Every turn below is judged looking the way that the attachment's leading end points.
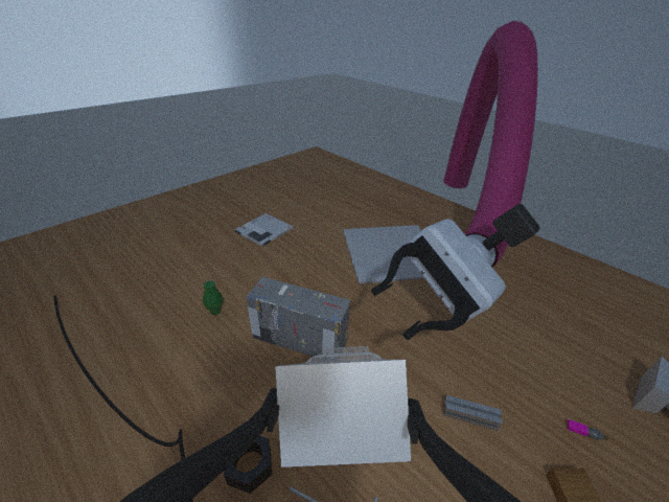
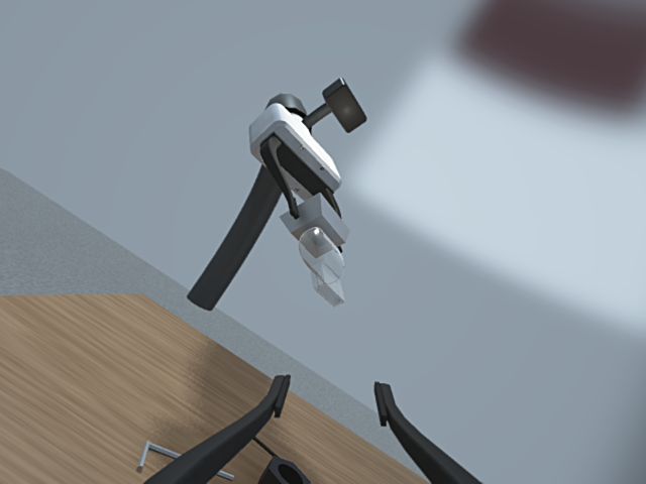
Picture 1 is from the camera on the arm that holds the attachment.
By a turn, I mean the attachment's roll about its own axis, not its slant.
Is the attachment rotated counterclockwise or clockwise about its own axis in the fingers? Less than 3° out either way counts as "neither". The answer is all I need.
Counterclockwise

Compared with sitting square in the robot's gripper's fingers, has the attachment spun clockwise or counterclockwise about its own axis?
Counterclockwise
